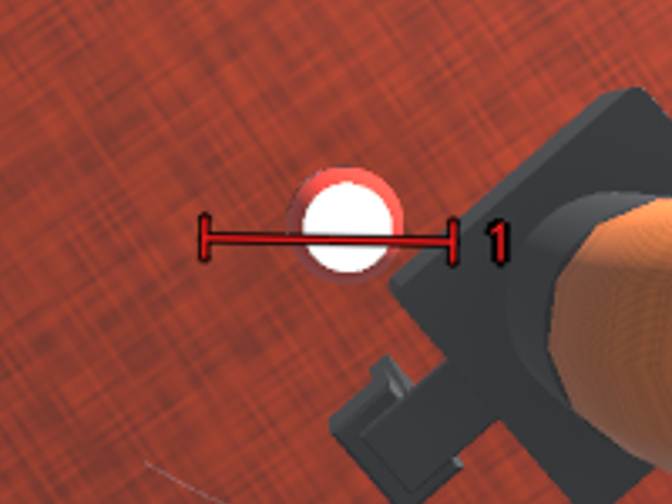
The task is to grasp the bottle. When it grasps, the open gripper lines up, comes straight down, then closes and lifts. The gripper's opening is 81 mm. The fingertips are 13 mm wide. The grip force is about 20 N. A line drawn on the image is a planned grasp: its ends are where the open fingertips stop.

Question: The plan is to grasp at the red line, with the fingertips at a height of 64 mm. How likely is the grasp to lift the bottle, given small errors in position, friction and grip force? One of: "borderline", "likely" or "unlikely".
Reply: likely
